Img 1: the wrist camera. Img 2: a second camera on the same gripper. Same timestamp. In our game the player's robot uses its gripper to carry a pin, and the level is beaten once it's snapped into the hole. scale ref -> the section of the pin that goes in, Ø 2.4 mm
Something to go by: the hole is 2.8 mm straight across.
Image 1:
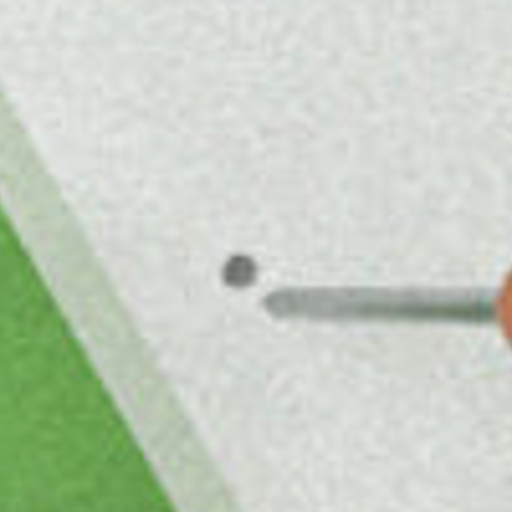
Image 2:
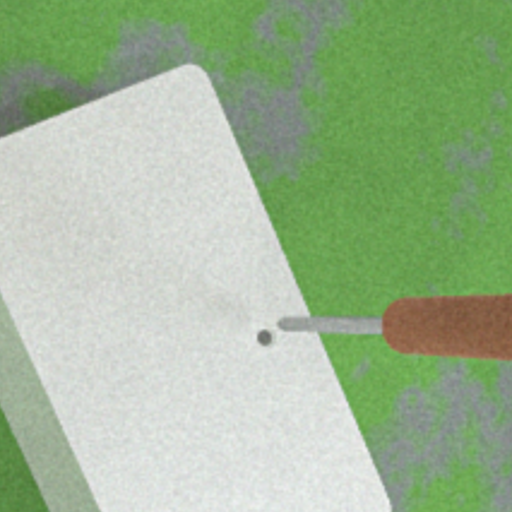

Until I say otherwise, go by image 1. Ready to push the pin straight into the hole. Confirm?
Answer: Not yet. Swing the pin's tail end 6 deg down in the image and 5 deg toward the camera, pivoting on its tip. Shift the pin 1.9 mm up in the image and 0.8 mm toward the camera. Then slide it straight in.
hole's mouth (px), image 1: (243, 272)
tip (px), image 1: (260, 303)
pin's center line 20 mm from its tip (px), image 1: (388, 305)
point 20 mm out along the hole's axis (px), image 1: (335, 295)
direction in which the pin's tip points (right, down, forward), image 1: [-0.28, 0.00, 0.96]
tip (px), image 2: (276, 323)
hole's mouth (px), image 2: (266, 337)
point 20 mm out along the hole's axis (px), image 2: (336, 330)
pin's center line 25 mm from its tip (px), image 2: (350, 324)
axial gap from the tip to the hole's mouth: 3.4 mm
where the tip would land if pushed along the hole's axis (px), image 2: (265, 325)
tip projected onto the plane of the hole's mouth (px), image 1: (246, 299)
